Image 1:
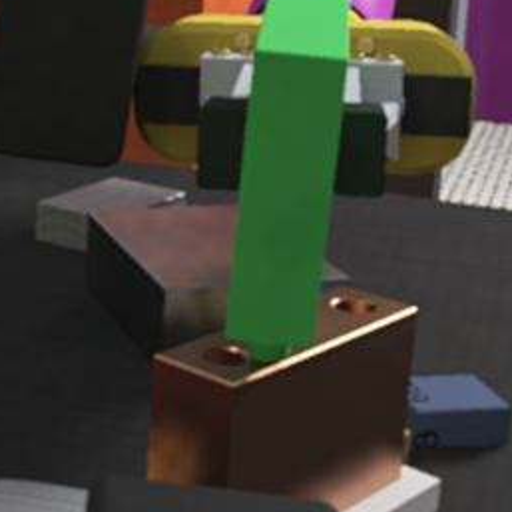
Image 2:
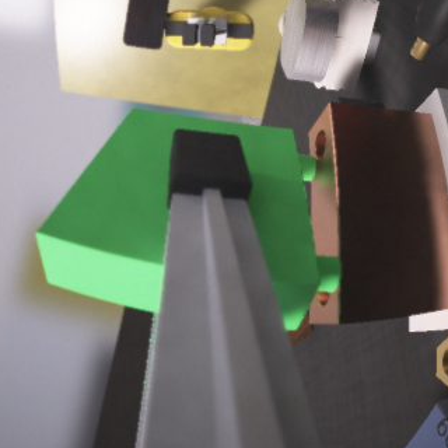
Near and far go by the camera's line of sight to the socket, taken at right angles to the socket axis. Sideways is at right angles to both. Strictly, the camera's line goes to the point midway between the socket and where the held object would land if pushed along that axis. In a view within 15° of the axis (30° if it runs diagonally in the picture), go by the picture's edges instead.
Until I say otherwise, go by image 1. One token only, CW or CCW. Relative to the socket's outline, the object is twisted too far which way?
CCW
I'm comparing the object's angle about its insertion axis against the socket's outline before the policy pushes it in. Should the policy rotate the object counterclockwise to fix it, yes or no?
No.
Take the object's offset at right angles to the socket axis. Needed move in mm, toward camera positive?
5.5 mm
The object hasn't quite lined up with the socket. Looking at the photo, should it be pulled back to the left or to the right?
It should be pulled back to the right.
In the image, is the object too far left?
Yes
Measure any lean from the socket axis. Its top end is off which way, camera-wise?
Toward the camera.
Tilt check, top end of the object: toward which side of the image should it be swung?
Left
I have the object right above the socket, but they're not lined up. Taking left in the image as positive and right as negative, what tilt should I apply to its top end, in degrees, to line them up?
2°
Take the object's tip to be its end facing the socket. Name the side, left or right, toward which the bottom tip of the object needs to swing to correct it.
right
